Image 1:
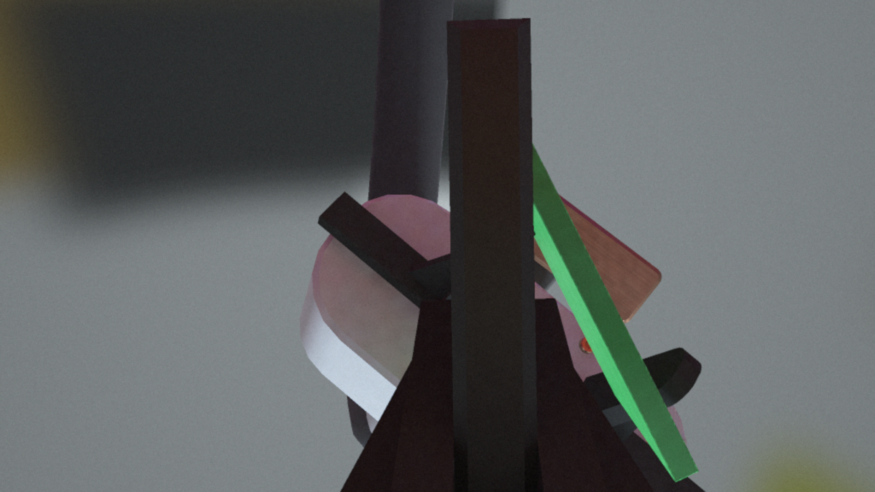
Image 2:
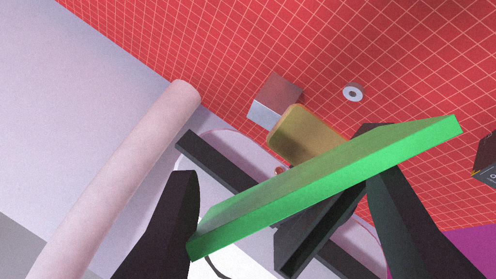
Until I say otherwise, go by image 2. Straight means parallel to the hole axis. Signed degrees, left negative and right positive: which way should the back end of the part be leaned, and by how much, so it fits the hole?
-2.5°
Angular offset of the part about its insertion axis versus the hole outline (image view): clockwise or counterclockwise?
clockwise
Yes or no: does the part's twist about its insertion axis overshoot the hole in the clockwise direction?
Yes
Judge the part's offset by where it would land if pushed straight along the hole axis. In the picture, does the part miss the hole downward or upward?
It misses upward in the picture.
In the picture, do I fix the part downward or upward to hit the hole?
Fix it downward in the picture.
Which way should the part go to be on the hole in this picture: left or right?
right
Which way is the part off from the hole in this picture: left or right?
left
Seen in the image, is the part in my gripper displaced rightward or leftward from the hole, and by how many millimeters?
Leftward, 15.4 mm
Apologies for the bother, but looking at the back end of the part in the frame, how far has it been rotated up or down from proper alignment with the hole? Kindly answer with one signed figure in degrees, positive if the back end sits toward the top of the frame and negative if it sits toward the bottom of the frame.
+3.4°
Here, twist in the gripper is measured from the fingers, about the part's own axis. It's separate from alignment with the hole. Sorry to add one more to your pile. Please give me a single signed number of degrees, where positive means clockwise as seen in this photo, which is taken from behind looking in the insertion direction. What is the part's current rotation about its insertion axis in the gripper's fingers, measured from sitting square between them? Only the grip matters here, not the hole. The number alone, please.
-23.2
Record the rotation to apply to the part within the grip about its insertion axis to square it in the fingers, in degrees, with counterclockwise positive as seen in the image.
-23.2°
